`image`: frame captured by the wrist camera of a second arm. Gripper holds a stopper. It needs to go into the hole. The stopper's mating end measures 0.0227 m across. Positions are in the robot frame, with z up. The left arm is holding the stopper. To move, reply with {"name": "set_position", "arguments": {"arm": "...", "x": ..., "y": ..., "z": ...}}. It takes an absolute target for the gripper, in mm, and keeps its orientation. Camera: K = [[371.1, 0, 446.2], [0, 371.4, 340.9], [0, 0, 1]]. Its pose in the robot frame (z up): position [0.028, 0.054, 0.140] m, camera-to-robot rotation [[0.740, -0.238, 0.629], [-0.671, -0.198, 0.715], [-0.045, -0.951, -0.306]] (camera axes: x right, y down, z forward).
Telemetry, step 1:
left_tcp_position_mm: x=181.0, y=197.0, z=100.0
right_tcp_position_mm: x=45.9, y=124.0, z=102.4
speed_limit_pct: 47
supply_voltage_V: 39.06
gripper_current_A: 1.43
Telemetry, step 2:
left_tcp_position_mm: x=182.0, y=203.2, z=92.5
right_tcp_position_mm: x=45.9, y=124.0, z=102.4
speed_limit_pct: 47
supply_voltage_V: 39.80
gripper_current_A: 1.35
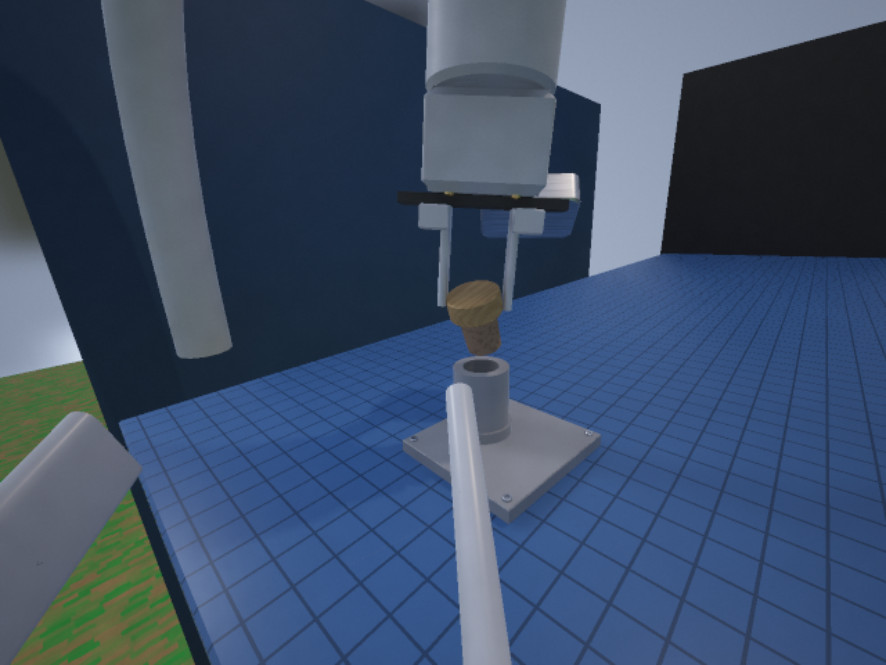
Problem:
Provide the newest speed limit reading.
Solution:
47%
